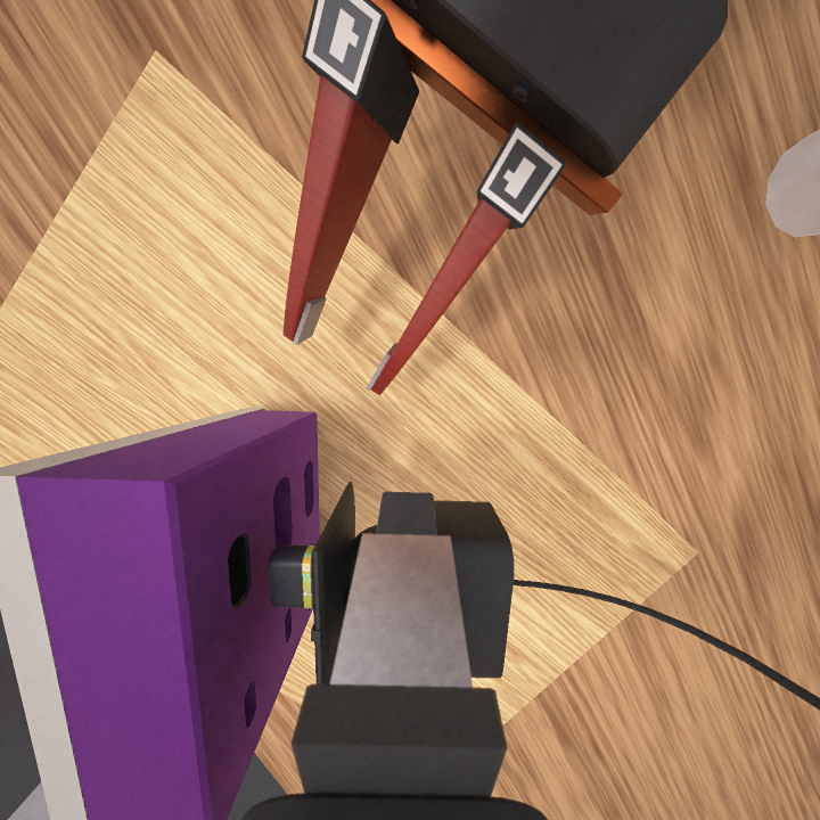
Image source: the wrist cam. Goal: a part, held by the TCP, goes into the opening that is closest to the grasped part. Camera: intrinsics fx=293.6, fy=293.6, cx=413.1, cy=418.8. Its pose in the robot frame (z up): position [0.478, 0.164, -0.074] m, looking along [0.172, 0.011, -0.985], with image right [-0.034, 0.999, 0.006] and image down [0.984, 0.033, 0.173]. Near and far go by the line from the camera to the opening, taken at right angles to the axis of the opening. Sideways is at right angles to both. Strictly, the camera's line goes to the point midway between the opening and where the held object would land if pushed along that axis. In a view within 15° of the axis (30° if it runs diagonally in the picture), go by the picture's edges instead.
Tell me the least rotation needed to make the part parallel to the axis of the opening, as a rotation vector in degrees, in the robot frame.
[0, 0, 0]

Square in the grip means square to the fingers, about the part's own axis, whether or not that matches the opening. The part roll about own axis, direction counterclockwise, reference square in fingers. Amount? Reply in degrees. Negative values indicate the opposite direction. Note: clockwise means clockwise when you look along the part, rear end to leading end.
-12

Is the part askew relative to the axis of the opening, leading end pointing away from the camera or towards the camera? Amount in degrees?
0°

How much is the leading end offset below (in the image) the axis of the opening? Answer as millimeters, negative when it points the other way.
1.5

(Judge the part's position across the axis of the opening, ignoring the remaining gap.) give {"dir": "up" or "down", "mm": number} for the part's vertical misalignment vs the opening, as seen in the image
{"dir": "down", "mm": 1.5}

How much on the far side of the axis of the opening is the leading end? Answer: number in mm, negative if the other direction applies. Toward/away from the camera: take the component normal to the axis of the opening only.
9.8

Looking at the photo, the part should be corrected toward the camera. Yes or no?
Yes

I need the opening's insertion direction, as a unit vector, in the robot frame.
[0.00, -1.00, 0.00]

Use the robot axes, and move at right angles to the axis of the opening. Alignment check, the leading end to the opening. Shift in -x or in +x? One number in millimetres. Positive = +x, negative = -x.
-7.2

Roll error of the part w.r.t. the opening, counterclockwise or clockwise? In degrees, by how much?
1° counterclockwise

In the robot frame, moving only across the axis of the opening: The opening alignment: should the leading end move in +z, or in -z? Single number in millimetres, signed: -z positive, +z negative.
-6.8
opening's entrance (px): (240, 570)
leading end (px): (275, 575)
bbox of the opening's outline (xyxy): [229, 536, 249, 604]
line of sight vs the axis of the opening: 64°
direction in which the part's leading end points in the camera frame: [-1.00, -0.03, -0.01]
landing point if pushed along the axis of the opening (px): (251, 575)
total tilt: 0°
